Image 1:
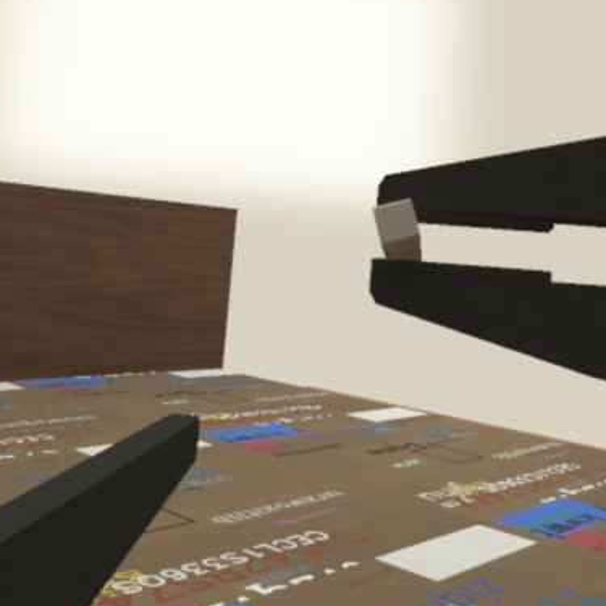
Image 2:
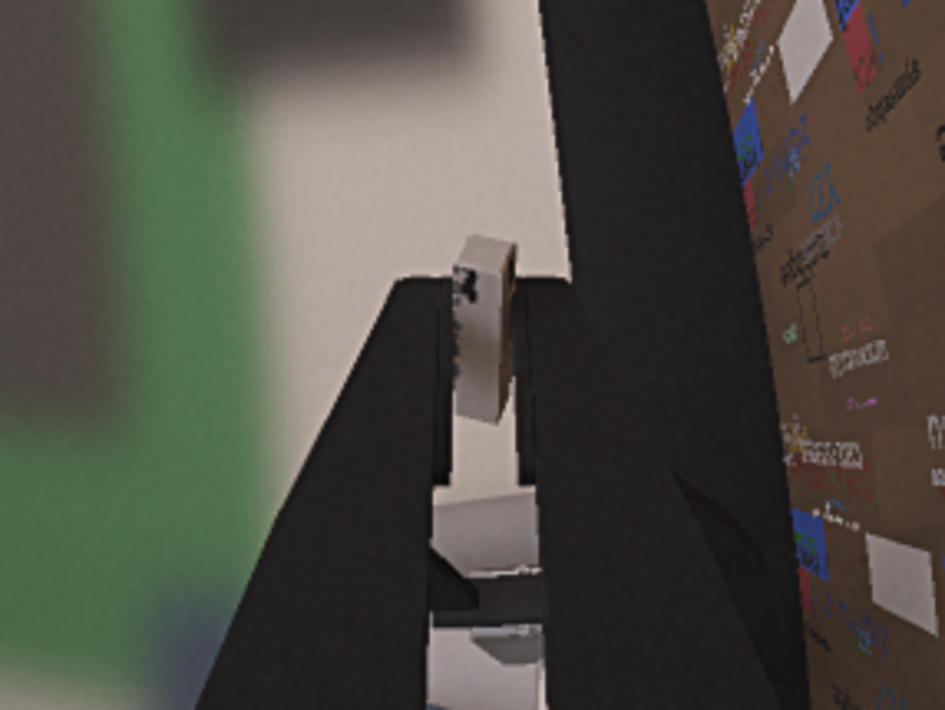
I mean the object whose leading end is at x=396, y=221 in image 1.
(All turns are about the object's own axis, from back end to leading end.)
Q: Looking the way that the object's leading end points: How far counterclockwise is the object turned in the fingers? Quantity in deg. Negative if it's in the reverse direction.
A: -18.4

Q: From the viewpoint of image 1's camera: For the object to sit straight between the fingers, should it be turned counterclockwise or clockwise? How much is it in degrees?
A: clockwise, 18.4°

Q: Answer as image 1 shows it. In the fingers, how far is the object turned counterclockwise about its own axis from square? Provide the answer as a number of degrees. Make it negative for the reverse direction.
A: 18.4
